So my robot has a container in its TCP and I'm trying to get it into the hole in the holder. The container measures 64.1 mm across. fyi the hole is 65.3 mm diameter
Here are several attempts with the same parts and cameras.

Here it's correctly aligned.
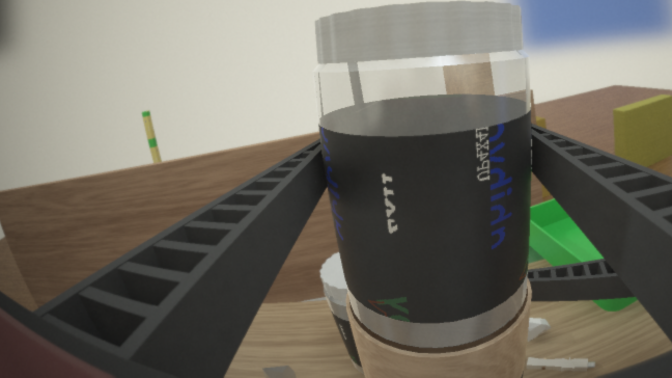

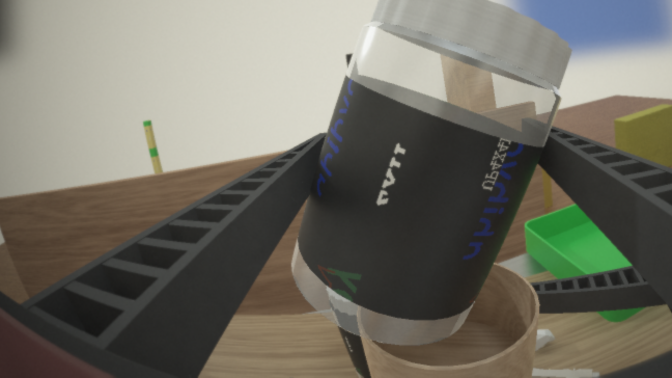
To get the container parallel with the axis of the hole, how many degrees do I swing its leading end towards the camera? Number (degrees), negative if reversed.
0
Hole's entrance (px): (447, 303)
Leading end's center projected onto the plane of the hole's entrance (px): (384, 310)

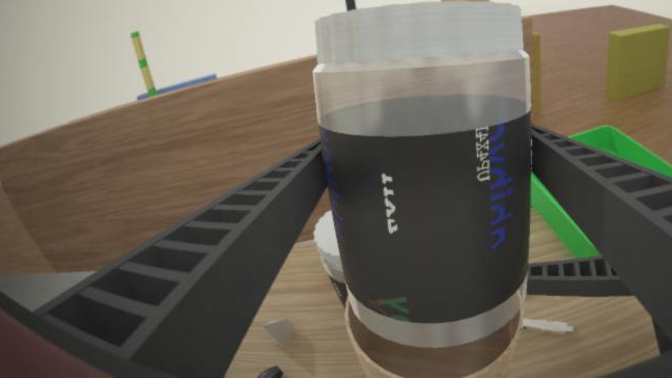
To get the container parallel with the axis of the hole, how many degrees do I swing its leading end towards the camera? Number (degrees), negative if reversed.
-15
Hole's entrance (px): (433, 305)
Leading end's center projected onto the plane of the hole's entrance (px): (438, 300)
